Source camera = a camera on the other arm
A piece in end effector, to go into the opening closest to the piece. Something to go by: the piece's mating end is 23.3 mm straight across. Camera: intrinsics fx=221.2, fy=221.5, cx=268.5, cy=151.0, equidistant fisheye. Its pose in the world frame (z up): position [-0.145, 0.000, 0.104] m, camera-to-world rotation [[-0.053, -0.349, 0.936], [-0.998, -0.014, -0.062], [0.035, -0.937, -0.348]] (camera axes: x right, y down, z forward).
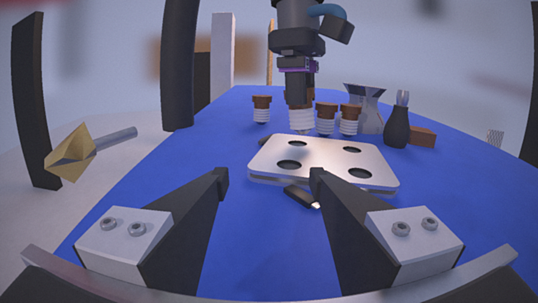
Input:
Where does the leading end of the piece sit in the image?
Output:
[303, 133]
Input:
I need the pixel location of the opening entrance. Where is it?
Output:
[297, 143]
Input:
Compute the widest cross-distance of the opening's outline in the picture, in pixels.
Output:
20
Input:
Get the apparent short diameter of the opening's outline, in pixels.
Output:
6
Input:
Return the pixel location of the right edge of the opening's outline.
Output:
[307, 144]
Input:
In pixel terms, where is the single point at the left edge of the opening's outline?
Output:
[287, 142]
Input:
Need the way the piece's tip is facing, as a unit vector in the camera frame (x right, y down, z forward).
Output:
[0.12, 0.95, 0.28]
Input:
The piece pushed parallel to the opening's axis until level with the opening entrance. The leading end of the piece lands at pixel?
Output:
[302, 144]
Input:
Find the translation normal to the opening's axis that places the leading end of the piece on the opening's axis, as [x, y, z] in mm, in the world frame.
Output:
[3.8, 5.6, 0.0]
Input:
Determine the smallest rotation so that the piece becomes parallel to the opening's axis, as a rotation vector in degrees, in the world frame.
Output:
[9, -4, 0]
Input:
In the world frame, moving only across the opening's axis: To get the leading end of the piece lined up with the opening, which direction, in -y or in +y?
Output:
+y
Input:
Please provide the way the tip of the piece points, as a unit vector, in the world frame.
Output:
[-0.08, -0.15, -0.99]
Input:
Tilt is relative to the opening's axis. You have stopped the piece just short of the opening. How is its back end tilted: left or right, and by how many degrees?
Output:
Left, 9°
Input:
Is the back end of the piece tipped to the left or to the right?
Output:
left
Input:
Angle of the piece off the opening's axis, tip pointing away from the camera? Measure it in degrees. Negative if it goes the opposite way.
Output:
-2
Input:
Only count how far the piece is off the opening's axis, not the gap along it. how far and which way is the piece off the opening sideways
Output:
6.3 mm right
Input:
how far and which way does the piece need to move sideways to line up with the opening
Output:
6.3 mm left
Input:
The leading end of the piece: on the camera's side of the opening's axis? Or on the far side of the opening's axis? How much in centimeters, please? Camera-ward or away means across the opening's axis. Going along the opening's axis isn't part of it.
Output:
Can't tell exactly from this view: somewhere between 1.60 cm to the camera's side and 0.30 cm to the far side. A closer look or another angle would help.
